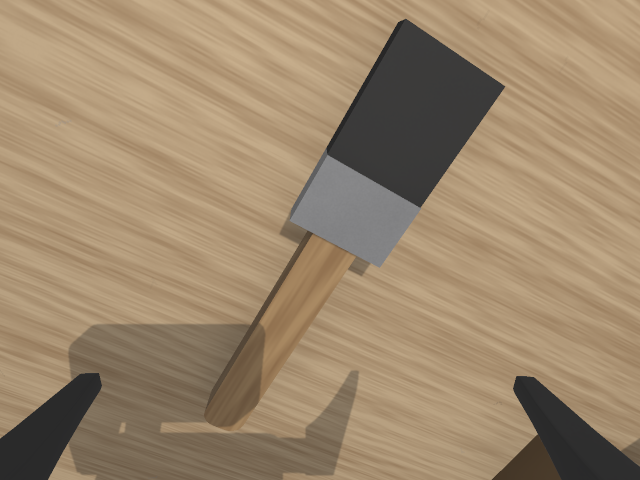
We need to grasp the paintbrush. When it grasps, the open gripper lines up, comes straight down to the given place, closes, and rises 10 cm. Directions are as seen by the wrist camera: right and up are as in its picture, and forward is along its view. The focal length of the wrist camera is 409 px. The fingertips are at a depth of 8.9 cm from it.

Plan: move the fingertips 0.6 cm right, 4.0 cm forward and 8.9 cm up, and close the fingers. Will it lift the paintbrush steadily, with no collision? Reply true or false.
false
